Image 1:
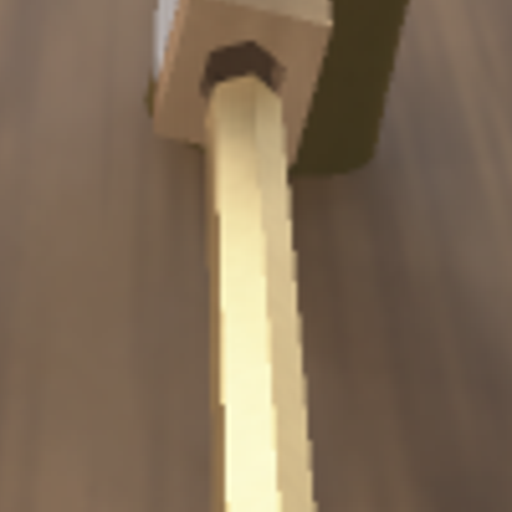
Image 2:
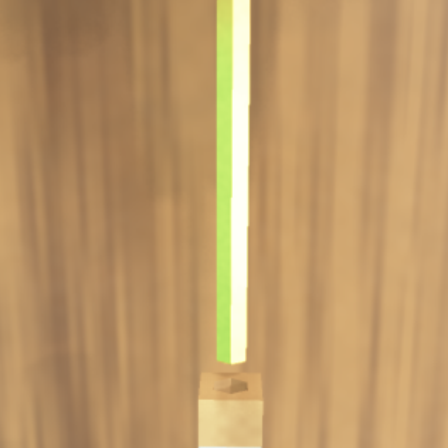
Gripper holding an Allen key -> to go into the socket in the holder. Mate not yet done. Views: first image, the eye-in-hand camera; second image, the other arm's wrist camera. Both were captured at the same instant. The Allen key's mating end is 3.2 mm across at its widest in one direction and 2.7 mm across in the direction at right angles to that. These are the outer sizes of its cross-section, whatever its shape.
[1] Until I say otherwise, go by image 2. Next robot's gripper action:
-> It's lined up and straight, so push it straight in.
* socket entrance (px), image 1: (242, 80)
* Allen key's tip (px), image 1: (243, 107)
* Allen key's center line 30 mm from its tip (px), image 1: (262, 506)
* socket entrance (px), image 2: (230, 385)
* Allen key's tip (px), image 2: (231, 359)
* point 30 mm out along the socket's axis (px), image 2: (233, 67)
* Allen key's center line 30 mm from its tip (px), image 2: (233, 34)
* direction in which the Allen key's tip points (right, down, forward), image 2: [0.00, 0.97, 0.26]
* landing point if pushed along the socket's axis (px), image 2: (230, 385)
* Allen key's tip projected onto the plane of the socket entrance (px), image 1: (242, 80)
